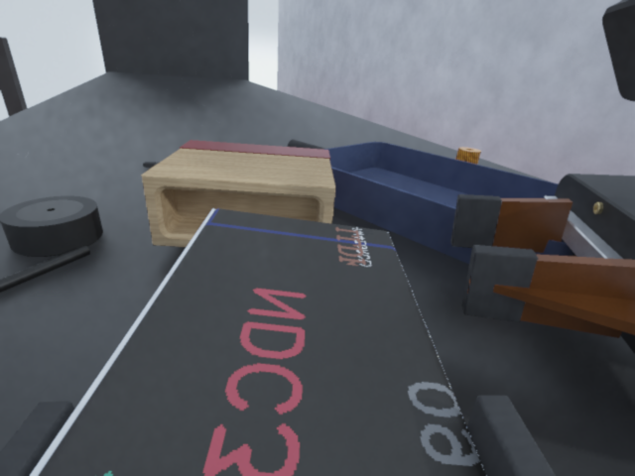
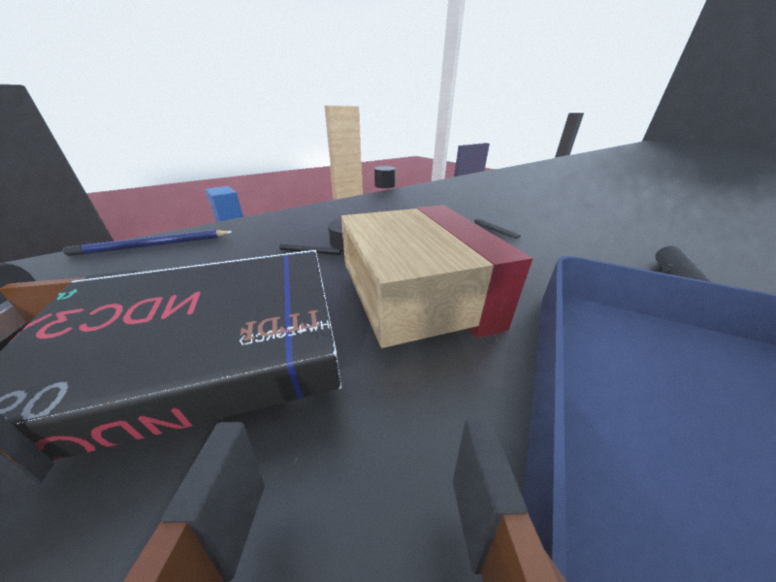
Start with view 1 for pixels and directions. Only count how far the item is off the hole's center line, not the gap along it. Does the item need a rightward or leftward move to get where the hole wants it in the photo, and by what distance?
Leftward, 28.8 mm

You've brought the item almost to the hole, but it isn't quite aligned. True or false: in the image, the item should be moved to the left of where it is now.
True

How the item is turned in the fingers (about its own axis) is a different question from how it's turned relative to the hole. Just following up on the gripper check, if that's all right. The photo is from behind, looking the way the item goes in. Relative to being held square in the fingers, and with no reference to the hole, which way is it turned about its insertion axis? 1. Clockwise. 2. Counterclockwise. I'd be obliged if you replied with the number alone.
1

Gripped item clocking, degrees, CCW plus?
-7.7°

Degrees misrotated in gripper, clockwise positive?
+7.7°

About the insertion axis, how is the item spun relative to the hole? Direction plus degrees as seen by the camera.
CW 4.1°
